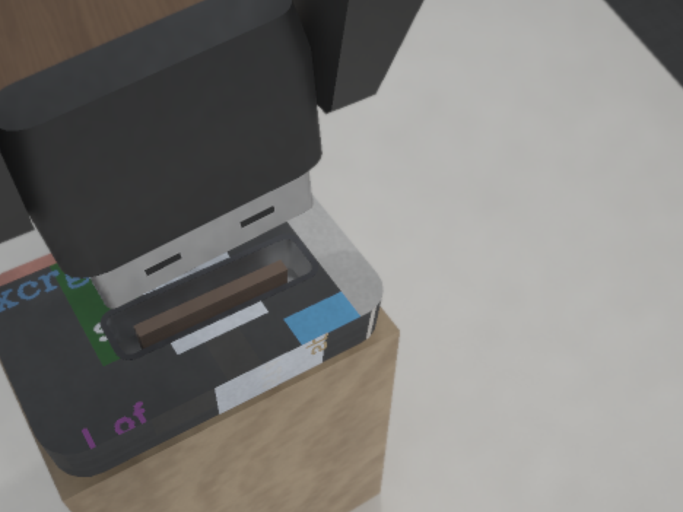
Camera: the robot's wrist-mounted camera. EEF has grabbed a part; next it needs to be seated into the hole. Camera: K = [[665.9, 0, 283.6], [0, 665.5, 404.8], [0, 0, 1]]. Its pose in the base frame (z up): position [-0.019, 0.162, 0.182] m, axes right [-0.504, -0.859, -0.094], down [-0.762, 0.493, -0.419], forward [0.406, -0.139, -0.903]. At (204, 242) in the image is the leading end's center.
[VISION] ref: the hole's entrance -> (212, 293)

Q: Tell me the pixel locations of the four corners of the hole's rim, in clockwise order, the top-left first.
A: (104, 318), (289, 236), (315, 269), (125, 357)
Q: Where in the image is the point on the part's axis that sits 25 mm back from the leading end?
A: (148, 67)
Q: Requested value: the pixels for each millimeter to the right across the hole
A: 6.6
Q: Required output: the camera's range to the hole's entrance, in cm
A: 10.3 cm
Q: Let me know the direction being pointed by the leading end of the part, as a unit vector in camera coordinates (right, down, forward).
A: [0.14, 0.54, 0.83]
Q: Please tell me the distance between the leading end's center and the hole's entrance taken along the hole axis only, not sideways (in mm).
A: 11.2 mm
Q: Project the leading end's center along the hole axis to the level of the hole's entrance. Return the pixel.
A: (212, 293)
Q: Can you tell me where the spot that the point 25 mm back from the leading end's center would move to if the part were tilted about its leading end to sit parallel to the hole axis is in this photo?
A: (180, 77)
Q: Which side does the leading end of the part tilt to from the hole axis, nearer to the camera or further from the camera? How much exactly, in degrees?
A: nearer, 6°
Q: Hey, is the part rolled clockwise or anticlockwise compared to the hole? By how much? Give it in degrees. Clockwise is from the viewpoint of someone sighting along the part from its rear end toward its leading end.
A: 0°
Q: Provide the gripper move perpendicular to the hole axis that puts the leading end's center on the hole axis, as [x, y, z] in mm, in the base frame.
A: [0.0, 0.0, 0.0]
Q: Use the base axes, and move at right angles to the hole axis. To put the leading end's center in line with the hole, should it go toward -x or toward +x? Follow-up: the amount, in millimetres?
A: 0.0 mm
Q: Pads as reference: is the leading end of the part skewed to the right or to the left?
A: right
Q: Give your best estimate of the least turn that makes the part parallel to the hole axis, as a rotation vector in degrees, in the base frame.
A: [5, -8, -1]
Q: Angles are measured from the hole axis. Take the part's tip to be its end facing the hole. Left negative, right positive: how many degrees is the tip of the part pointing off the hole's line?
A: 7°
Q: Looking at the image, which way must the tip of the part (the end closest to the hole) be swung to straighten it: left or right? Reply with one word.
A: left
